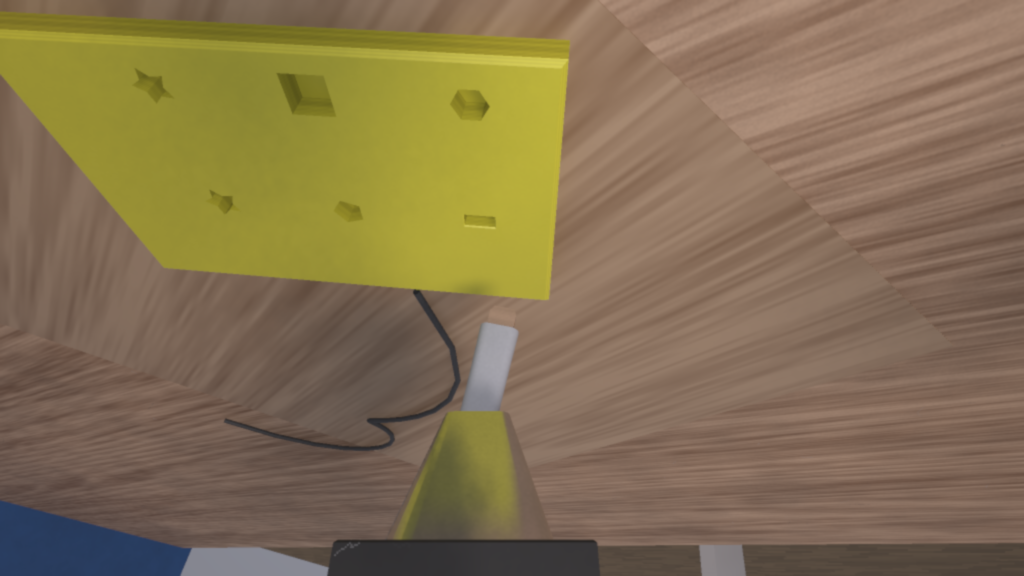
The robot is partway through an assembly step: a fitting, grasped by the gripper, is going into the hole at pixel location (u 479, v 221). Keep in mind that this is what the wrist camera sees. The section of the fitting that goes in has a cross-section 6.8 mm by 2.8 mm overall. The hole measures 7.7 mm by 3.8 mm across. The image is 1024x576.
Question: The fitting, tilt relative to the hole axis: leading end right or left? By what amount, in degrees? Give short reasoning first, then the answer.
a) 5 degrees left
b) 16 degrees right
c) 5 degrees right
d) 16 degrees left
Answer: Leading end at (504, 309)
20 mm back along its center line: (487, 379)
If it were straight, that would be at (494, 379)
The difference has a component of 6.8 px left
At about 4.22 px/mm, that's 6.8 / 4.22 = 1.6 mm
Its back end leans asin(1.6 / 20) = 5° that way, so its leading end points right
So: c
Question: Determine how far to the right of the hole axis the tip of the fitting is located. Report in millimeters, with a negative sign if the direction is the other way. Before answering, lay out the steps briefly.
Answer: Leading end at (504, 309), hole at (479, 221)
Gap along the axis ≈ 14.6 mm
Pushed straight in, it lands at (510, 265)
Its miss has a component of 38.1 px right
Scale that way ≈ 3.82 px/mm
Offset = 38.1 / 3.82 = 10.0 mm
So: 10.0
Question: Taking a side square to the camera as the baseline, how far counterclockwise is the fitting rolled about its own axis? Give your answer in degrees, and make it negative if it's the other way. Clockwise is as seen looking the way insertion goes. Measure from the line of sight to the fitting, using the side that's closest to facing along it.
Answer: 5
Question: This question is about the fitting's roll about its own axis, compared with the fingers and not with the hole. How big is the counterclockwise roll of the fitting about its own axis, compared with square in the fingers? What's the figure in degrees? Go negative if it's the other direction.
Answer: -3
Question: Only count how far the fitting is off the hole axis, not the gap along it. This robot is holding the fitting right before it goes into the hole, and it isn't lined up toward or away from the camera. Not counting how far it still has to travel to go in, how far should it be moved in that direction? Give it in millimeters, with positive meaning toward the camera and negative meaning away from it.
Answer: +15.2 mm
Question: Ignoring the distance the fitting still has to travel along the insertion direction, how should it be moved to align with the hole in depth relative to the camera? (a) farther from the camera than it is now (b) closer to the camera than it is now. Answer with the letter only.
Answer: b
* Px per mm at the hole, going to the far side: 2.7
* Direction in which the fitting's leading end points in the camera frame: [0.20, -0.82, 0.54]
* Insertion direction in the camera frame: [0.11, -0.80, 0.59]
